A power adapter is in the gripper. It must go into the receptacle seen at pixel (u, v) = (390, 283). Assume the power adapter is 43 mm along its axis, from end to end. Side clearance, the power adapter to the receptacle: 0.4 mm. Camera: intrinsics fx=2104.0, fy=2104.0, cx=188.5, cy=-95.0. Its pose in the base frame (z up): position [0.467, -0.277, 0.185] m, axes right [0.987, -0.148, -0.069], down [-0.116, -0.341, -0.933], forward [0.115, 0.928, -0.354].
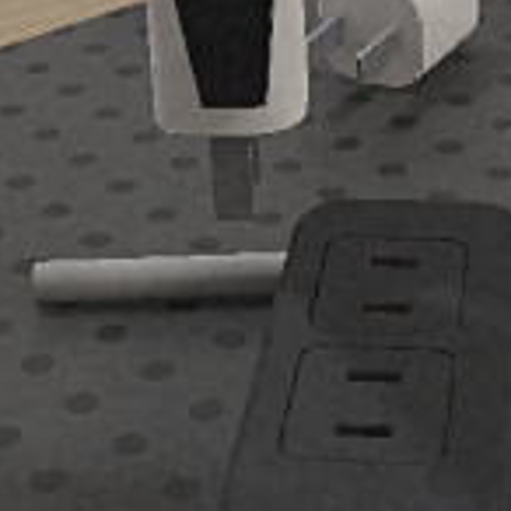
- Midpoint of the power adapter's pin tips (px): [239, 201]
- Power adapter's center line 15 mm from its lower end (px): [233, 116]
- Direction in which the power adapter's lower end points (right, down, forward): [0.07, 0.94, 0.33]
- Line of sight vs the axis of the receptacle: 58.9°

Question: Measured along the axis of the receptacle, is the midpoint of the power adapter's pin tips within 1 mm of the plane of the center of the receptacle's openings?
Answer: Yes
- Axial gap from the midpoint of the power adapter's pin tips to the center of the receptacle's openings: 0.4 mm
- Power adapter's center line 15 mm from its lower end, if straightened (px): [233, 117]

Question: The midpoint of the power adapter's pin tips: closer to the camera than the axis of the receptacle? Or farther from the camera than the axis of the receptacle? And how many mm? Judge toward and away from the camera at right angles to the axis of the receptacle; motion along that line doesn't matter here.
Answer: Farther, 26.7 mm

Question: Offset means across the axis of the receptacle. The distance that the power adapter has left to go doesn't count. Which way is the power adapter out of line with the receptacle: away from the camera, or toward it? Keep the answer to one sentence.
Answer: It is out of line away from the camera.

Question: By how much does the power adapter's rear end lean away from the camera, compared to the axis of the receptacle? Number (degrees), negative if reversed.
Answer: +1.6

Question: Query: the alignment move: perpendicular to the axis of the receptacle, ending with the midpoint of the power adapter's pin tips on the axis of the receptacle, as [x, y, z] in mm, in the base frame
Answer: [17.5, -30.2, 0.0]

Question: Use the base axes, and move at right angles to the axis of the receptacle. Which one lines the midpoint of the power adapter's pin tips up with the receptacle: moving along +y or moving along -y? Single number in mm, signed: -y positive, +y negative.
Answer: +30.2

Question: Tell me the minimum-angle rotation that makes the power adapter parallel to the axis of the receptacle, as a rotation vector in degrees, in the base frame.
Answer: [2, 0, 0]

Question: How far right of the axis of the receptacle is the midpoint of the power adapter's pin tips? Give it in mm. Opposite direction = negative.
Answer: -22.5

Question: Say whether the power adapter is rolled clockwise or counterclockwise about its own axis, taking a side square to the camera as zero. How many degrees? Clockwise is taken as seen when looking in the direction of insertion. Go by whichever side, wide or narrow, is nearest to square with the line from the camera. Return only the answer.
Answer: Clockwise, 6.8°

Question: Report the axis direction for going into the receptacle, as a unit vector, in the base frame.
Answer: [0.00, 0.00, -1.00]
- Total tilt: 1.7°
